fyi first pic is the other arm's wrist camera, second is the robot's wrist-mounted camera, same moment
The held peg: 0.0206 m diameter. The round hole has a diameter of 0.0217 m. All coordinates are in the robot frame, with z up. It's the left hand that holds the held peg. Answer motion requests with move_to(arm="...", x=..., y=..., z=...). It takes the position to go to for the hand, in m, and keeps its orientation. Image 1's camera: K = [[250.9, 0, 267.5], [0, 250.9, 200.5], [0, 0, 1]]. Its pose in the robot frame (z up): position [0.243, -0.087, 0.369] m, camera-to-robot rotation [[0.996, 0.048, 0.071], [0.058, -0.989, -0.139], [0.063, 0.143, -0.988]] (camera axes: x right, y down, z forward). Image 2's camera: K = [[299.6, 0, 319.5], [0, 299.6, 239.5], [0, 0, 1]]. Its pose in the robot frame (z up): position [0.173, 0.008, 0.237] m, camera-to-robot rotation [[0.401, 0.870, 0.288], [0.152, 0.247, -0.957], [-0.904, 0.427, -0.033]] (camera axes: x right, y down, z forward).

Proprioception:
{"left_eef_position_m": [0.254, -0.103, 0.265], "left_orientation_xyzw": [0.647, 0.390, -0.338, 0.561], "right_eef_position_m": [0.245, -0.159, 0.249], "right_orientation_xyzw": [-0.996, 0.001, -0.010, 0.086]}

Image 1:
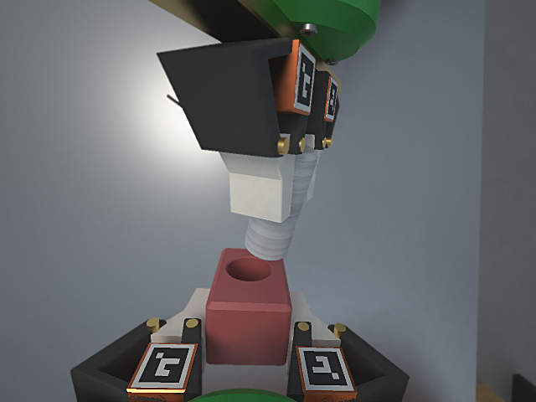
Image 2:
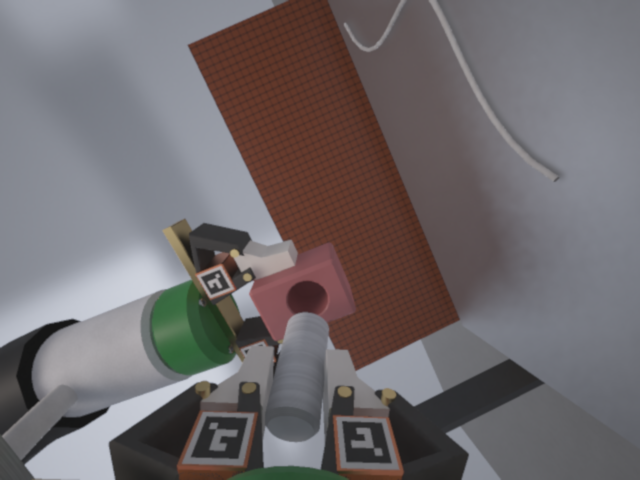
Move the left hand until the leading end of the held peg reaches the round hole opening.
move_to(arm="left", x=0.247, y=-0.114, z=0.261)
